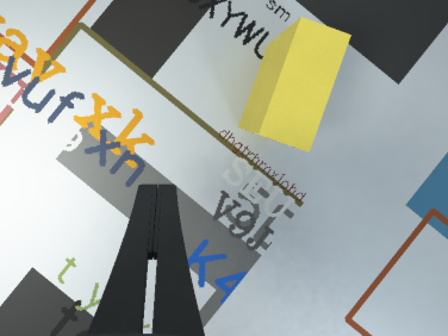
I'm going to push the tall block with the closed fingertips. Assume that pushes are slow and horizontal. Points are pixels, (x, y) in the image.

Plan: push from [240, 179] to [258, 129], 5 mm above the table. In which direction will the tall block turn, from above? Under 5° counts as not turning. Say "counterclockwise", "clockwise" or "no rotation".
no rotation
